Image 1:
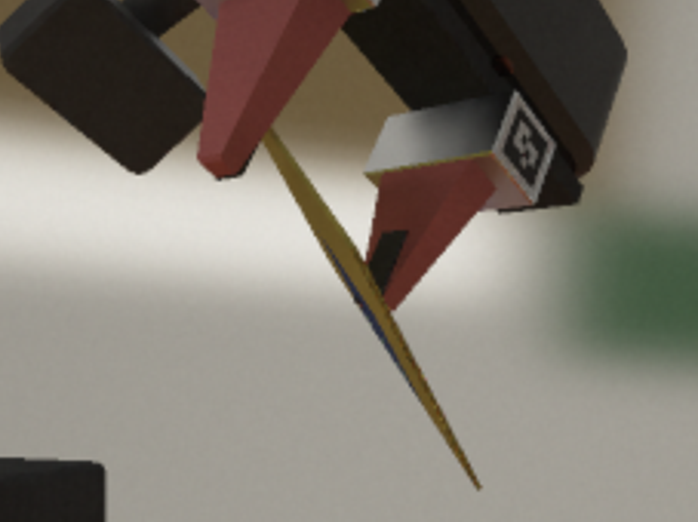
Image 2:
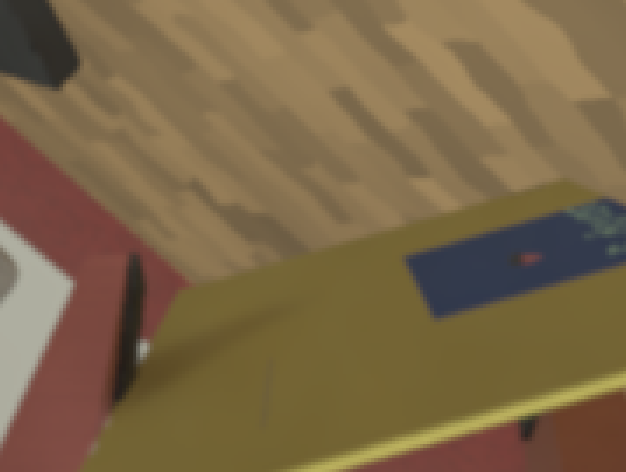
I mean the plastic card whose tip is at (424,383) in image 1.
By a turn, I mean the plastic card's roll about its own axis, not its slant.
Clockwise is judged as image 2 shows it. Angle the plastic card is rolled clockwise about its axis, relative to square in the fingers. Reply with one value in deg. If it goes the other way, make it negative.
-16.1

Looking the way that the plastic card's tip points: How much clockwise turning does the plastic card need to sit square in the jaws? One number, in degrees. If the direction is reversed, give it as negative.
+16.1
